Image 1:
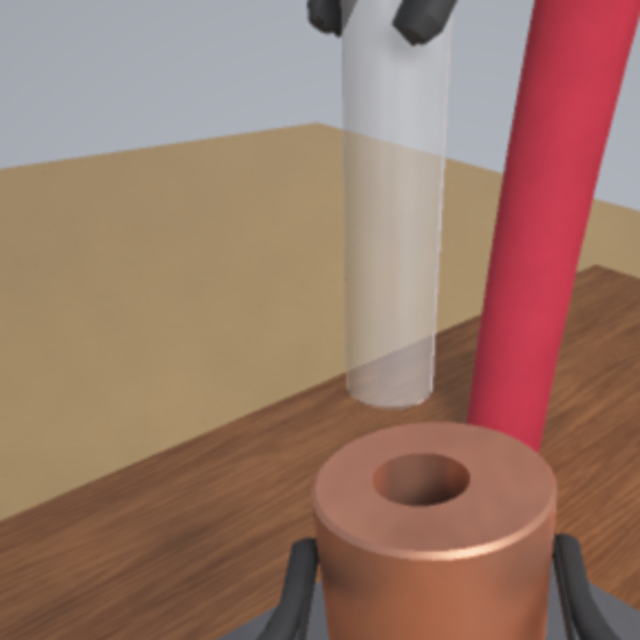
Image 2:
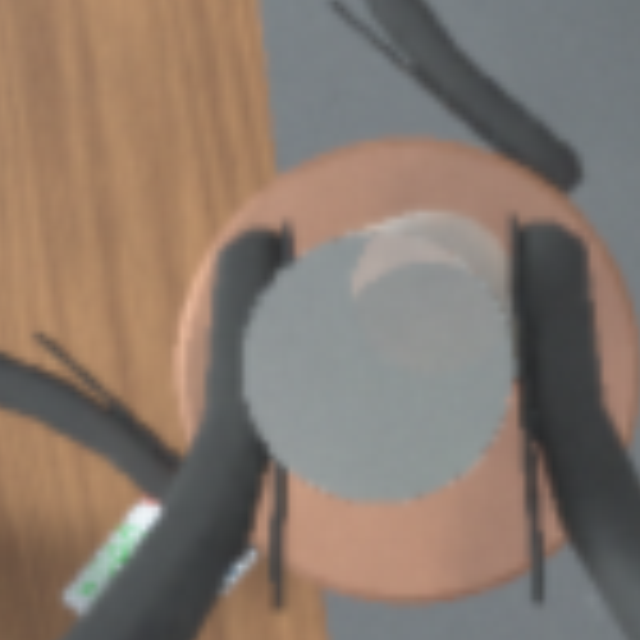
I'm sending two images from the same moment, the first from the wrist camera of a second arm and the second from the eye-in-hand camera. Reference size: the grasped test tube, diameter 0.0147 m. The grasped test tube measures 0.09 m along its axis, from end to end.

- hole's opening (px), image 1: [421, 478]
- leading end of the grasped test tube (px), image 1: [389, 391]
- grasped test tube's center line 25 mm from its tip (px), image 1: [392, 244]
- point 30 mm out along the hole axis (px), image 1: [416, 327]
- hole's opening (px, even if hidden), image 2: [428, 356]
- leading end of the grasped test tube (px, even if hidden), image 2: [434, 291]
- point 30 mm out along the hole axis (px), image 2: [429, 362]
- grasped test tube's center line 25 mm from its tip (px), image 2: [423, 306]
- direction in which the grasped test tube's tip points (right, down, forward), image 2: [0.07, -0.03, 1.00]
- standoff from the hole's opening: 20.2 mm
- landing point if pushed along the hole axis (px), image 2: [432, 293]
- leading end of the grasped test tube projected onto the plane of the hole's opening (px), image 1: [394, 489]
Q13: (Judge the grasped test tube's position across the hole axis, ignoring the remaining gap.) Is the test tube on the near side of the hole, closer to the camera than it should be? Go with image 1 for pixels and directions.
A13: Yes
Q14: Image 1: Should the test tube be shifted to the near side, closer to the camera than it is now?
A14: No
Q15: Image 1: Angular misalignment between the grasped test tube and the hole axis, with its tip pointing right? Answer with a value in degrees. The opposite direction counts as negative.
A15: -4
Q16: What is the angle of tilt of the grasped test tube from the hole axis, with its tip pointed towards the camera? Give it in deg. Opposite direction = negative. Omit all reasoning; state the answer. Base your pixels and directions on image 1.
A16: 0
